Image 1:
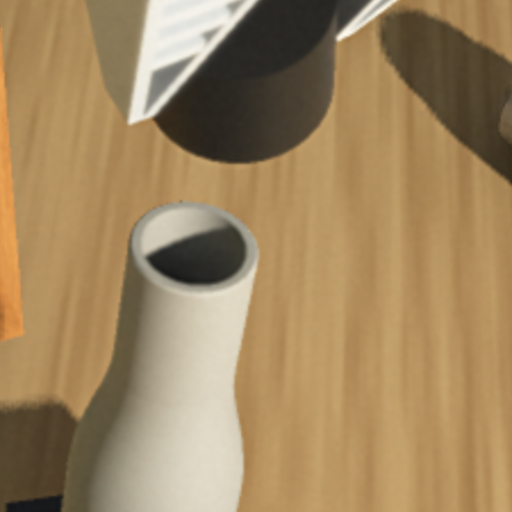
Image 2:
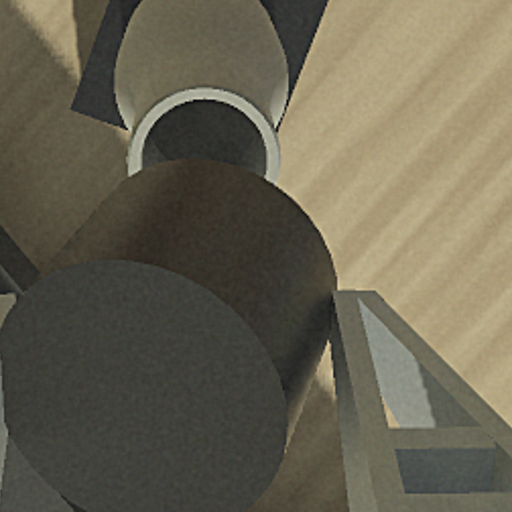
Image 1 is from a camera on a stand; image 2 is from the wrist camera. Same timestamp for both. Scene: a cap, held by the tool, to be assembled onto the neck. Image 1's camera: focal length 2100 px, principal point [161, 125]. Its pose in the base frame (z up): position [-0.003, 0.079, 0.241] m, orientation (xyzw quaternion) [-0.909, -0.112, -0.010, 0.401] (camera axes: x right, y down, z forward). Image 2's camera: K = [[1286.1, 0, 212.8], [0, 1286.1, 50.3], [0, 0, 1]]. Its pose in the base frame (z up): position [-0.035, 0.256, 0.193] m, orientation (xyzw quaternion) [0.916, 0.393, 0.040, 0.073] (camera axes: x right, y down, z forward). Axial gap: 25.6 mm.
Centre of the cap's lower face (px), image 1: [238, 81]
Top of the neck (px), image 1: [194, 246]
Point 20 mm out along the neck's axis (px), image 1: [217, 110]
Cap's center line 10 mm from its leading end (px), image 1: [236, 27]
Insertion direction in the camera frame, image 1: [-0.11, 0.73, 0.68]
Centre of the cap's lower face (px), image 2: [209, 279]
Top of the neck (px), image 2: [204, 161]
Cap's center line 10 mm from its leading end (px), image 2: [165, 351]
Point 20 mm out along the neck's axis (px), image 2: [206, 226]
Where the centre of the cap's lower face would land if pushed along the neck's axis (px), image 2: [205, 183]
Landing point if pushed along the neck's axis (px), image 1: [206, 258]
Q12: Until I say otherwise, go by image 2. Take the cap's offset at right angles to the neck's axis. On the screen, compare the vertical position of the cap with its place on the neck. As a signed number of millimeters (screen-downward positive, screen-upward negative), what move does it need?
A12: -2.2 mm
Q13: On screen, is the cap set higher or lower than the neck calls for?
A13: lower
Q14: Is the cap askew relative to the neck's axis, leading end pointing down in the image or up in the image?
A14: Up
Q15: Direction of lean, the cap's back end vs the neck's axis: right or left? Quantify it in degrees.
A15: 17° left
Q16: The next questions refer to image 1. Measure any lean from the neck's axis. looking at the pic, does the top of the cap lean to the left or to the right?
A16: left
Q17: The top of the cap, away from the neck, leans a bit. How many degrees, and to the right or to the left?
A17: 6° to the left
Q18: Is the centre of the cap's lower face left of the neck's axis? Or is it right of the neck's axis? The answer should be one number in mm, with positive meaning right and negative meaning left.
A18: 1.6
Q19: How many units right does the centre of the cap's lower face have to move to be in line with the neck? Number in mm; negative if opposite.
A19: -1.6
